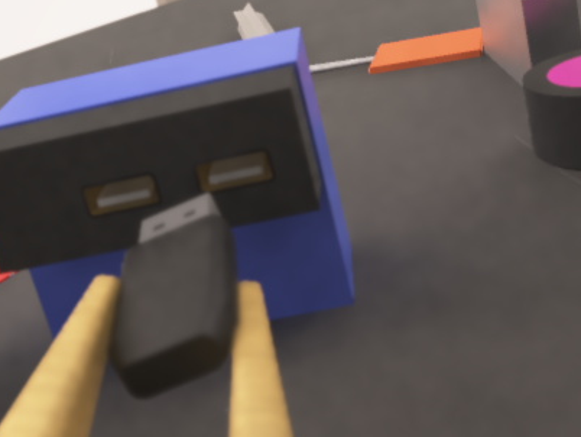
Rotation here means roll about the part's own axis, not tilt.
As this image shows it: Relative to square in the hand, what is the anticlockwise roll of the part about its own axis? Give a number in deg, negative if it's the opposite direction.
+26

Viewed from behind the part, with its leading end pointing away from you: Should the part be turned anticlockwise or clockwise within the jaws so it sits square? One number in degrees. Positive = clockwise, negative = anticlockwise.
+26
